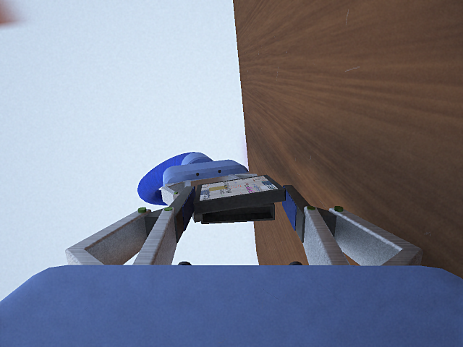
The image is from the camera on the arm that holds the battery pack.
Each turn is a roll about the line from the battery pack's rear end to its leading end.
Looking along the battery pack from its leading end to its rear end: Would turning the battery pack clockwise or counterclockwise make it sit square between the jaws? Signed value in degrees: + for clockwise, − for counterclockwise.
-7
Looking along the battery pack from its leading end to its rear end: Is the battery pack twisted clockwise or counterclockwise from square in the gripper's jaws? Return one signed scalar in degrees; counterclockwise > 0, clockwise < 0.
-7
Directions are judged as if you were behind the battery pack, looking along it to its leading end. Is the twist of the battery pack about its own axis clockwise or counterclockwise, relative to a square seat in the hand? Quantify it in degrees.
Counterclockwise, 7 deg
